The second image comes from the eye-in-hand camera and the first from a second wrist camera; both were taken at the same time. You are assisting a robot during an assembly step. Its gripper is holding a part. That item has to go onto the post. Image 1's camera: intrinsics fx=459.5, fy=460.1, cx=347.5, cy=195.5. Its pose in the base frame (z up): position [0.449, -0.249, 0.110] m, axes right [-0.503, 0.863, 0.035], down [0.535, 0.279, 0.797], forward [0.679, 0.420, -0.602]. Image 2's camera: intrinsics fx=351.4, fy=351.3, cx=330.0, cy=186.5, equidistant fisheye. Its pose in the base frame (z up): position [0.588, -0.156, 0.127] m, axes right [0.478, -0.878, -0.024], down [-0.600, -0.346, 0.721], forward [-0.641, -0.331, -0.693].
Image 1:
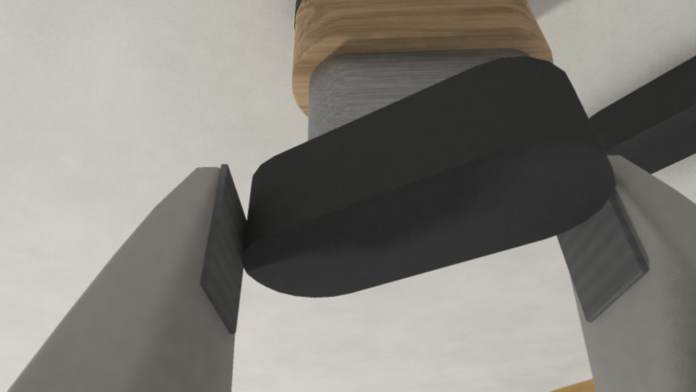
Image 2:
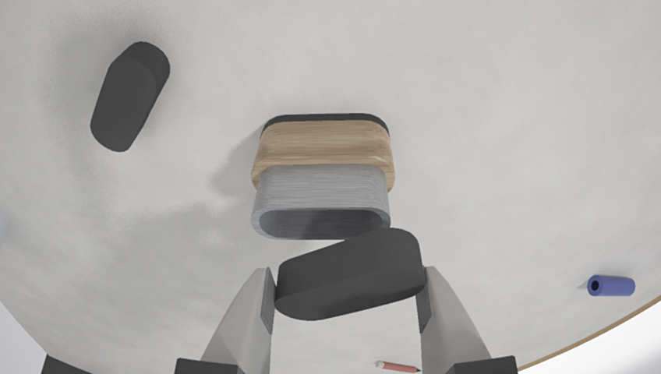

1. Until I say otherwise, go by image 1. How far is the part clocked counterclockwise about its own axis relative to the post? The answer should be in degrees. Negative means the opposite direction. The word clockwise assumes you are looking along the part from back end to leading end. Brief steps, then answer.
Across its leading end, its midline runs from (268, 209) to (572, 90)
Matched to the post, that would run from (233, 162) to (563, 153)
So it's rolled about 30° counterclockwise
Answer: 30
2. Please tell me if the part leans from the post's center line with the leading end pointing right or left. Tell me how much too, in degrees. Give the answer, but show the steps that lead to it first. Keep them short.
Leading end at (399, 158)
10 mm back along its center line: (405, 207)
If it were straight, that would be at (405, 207)
The difference has a component of 0.5 px left
At about 6.56 px/mm, that's 0.5 / 6.56 = 0.1 mm
Its back end leans asin(0.1 / 10) = 1° that way, so its leading end points right
Answer: 1 deg right
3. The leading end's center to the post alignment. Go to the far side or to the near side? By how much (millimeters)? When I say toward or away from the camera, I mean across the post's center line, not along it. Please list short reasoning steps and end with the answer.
Image 1: leading end at (399, 158), post at (435, 158)
Image 2: leading end at (345, 261), post at (320, 224)
Let g be the gap along the axis, d the offset away from image 1's camera, and s the offset to the right in image 1
s ≈ -6.4 mm
In image 1 it looks -1.3 mm out along the axis: 0.76 g + 0.65 d + 0.03 s = -1.3
In image 2 it looks 12.7 mm out along the axis: 0.79 g - 0.58 d + 0.19 s = 12.7
Solving: g = 8.8 mm, d = -12.0 mm
Answer: 12.0 mm to the far side
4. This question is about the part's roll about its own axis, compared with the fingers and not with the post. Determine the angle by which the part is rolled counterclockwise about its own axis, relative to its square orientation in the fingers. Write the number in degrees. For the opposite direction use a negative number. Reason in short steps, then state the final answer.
Across its leading end, its midline runs from (268, 209) to (572, 90)
Square in the fingers, that would run from (233, 162) to (563, 153)
So it's rolled about 30° counterclockwise
Answer: 30
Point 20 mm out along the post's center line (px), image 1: (453, 246)
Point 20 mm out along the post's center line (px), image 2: (317, 273)
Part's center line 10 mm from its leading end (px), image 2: (345, 285)
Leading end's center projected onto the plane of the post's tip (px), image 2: (345, 241)
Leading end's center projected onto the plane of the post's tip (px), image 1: (394, 121)
